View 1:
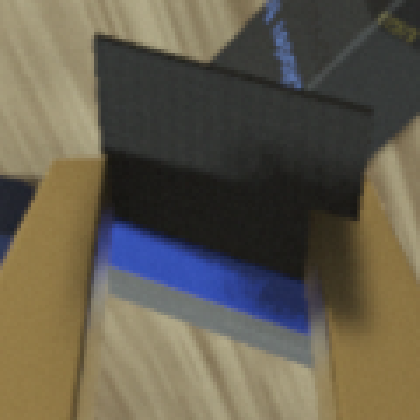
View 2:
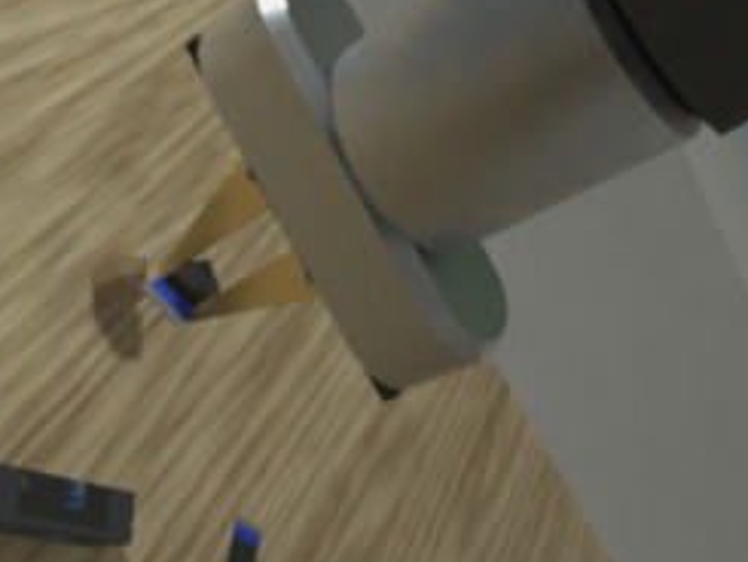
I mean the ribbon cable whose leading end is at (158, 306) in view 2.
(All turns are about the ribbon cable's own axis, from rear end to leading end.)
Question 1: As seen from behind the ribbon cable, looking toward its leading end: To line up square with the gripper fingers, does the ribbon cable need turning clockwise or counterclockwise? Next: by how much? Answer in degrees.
Counterclockwise, 19 degrees
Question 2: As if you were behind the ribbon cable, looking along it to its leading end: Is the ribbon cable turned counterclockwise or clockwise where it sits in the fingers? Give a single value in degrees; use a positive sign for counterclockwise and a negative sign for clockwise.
-19
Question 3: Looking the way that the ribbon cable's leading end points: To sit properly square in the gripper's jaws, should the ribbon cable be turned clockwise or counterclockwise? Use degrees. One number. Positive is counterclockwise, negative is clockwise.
19
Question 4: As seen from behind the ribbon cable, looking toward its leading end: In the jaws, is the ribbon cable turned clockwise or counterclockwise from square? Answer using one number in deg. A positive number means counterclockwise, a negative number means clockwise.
-19
